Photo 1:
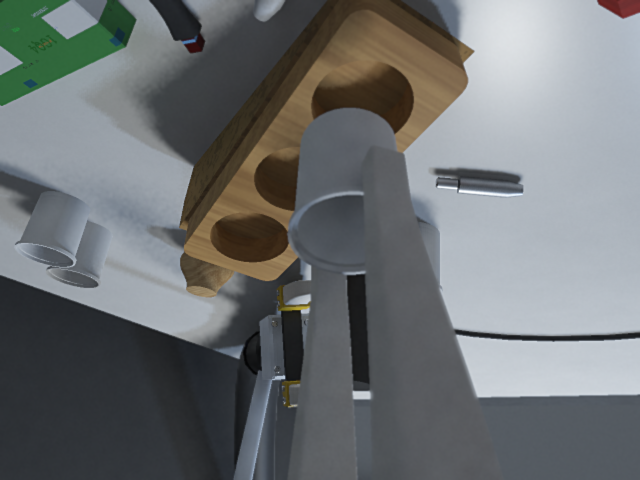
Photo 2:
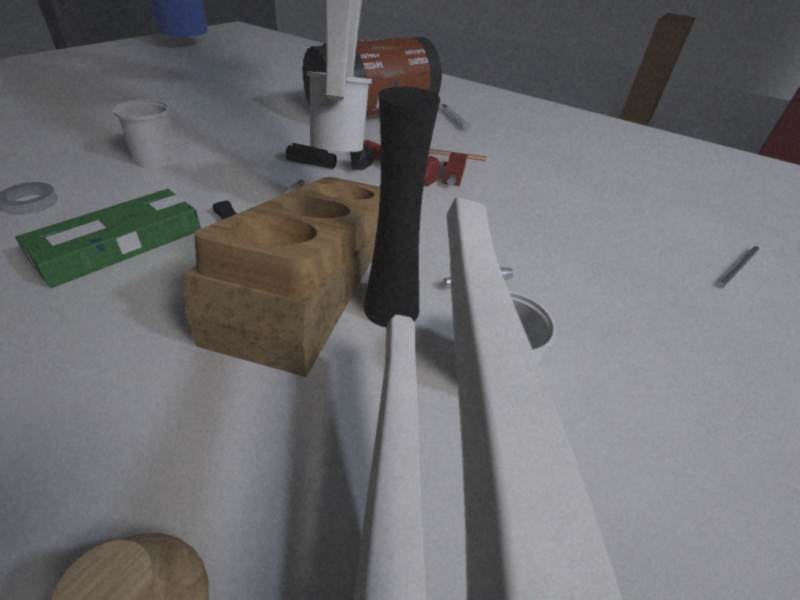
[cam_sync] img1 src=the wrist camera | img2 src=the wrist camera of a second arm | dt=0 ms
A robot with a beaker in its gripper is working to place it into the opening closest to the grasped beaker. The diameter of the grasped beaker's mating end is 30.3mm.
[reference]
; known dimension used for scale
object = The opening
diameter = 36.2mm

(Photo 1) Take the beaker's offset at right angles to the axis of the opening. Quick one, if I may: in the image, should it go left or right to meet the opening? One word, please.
right
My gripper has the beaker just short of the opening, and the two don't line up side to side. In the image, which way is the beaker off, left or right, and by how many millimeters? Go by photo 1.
Left, 6.1 mm
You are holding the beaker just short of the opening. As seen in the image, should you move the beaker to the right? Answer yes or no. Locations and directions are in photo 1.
Yes
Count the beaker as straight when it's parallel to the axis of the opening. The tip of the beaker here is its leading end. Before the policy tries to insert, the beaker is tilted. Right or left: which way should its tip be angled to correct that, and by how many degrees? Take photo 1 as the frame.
Left, 2 degrees
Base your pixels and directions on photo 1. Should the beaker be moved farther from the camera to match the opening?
Yes
